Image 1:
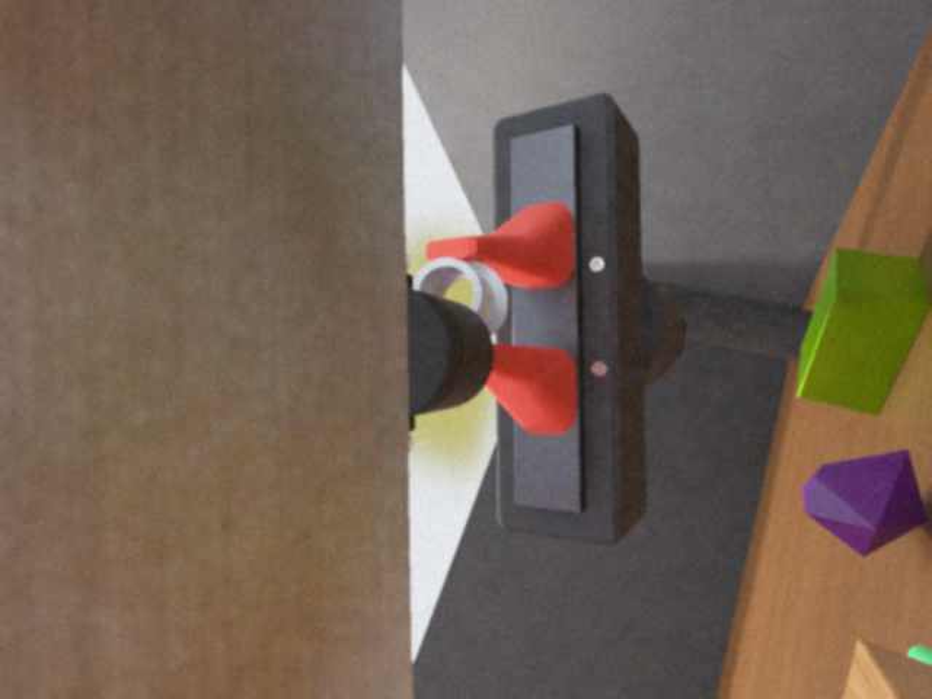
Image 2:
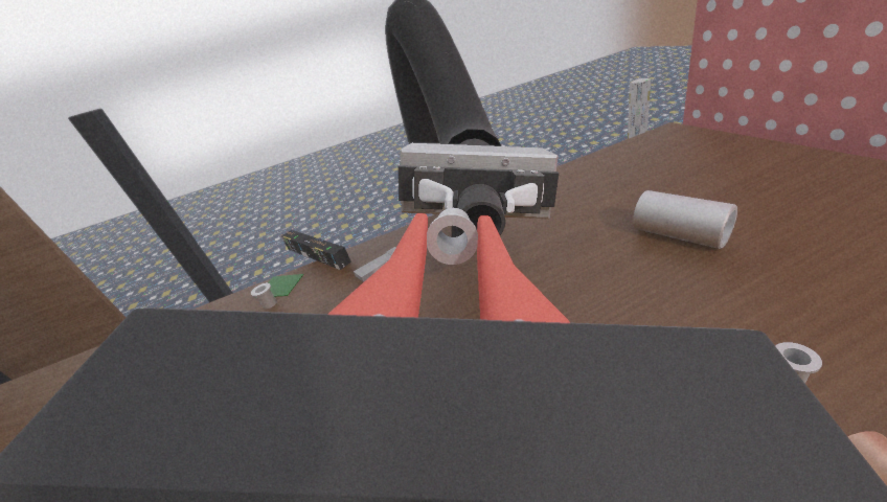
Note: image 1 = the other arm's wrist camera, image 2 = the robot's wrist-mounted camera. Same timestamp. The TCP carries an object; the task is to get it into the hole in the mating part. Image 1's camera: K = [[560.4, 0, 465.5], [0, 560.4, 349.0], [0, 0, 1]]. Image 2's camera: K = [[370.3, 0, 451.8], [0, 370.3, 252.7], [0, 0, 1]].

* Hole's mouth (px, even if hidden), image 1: (442, 354)
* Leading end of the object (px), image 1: (445, 294)
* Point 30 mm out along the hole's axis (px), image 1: (487, 356)
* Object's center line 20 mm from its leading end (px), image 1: (465, 302)
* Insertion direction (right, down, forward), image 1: [-0.34, -0.02, -0.94]
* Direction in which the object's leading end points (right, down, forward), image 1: [-0.21, -0.01, -0.98]
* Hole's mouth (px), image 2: (481, 223)
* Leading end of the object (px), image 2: (453, 224)
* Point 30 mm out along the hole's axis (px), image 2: (485, 255)
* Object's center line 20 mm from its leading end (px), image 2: (452, 238)
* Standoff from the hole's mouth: 4 mm
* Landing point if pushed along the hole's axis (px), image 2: (453, 220)
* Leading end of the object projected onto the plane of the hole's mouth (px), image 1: (437, 291)
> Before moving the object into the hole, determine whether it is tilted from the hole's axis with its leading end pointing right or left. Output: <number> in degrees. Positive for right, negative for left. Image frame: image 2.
0
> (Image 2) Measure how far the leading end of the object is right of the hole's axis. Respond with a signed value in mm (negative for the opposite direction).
-13
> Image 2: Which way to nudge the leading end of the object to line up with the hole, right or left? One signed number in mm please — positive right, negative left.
13
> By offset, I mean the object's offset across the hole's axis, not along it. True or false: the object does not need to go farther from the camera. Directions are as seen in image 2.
False
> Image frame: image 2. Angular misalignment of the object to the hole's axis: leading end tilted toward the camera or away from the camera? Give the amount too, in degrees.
Away, 8°
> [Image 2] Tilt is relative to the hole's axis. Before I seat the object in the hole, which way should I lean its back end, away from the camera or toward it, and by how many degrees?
Away from the camera, by 8 degrees.
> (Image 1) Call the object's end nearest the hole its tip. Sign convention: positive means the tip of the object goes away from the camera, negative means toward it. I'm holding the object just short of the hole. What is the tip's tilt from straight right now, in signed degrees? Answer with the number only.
-8
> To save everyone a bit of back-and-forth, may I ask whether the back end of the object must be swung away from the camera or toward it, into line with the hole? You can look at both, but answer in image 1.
Toward
